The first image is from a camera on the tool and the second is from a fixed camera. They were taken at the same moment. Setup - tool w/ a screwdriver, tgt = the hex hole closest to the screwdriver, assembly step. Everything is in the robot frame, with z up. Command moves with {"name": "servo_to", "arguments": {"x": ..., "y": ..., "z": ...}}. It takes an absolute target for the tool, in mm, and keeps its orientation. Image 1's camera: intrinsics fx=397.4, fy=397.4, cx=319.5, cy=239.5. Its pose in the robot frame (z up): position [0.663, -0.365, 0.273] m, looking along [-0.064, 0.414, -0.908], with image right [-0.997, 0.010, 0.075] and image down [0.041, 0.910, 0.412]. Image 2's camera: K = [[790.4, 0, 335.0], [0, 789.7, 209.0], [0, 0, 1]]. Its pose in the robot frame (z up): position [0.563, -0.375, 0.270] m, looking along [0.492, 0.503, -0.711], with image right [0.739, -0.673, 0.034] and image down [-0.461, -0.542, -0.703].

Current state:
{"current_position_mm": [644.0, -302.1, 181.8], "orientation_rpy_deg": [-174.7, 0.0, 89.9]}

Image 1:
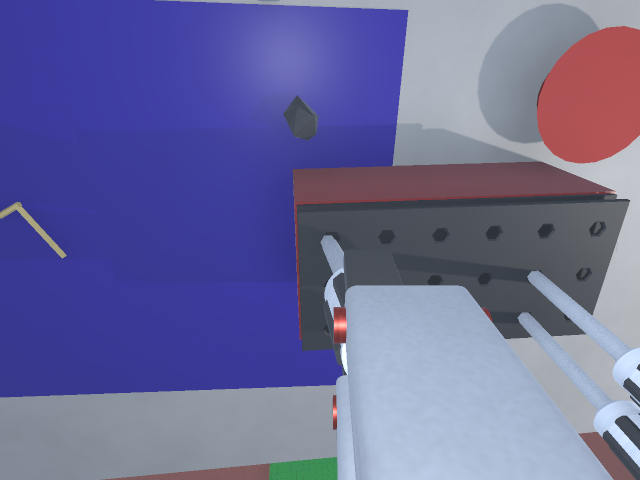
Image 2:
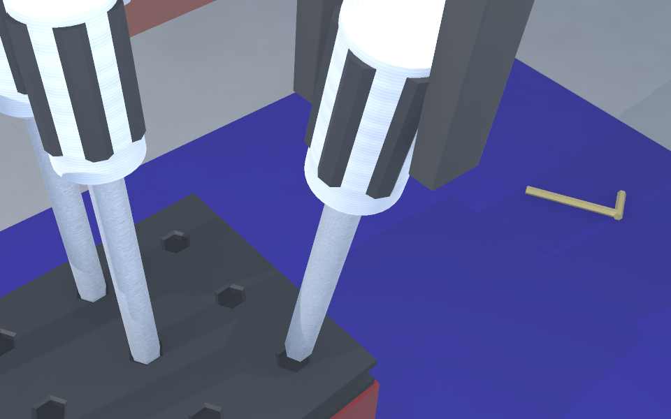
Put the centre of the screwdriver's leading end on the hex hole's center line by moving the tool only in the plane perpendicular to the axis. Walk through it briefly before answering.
Now at [644.0, -302.1, 181.8]
Move by [-1.9, 0.0, 0.0]
x: 644.0 - 1.9 = 642.1
y: -302.1 + 0.0 = -302.1
z: 181.8 + 0.0 = 181.8
=> {"name": "servo_to", "arguments": {"x": 642.1, "y": -302.1, "z": 181.8}}
